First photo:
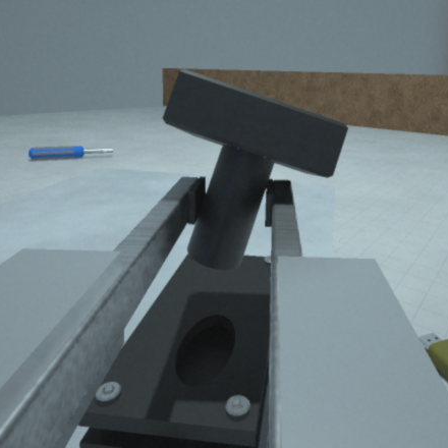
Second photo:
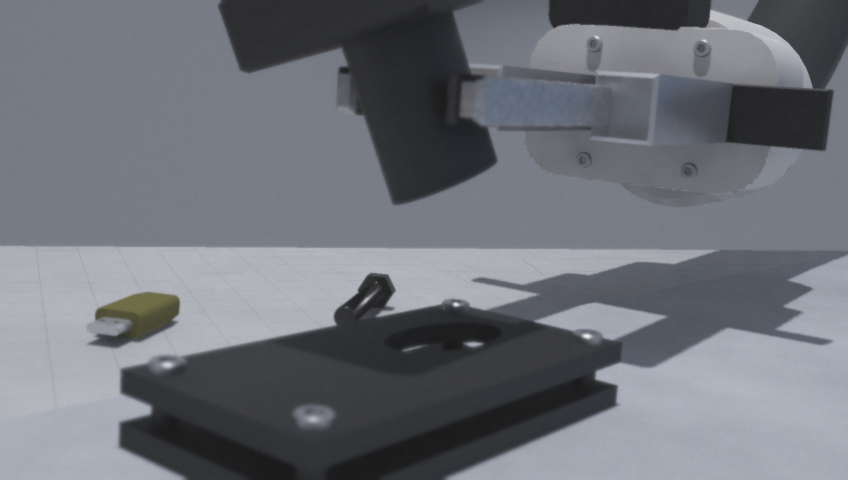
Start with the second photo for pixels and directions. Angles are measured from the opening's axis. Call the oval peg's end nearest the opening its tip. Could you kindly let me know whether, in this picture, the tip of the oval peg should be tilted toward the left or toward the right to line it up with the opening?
The tip should be tilted toward the left.
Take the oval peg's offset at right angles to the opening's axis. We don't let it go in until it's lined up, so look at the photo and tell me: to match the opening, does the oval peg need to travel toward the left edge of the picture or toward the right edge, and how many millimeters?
Toward the right edge, 2.1 mm
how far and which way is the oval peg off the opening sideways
2.1 mm left
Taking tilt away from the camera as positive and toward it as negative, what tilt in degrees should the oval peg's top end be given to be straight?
+2.7°
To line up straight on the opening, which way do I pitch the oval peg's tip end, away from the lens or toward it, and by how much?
Toward the lens, 2.7°
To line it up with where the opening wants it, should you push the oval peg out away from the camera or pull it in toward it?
Pull in
